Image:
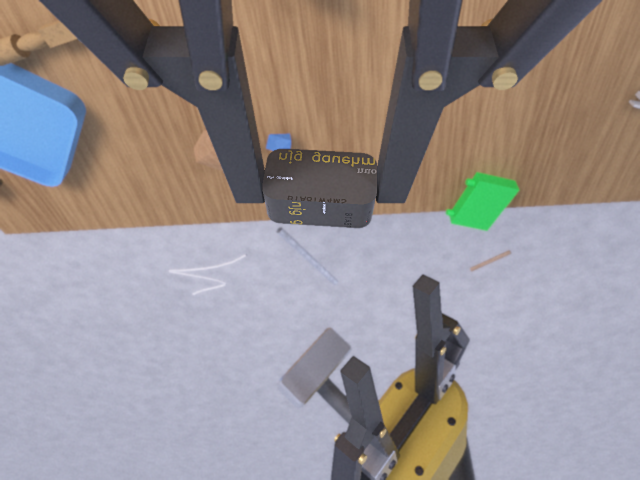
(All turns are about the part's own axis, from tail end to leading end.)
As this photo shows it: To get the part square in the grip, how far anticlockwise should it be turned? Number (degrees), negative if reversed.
4.1
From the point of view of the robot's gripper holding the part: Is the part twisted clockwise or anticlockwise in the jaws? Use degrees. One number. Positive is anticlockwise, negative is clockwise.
-4.1
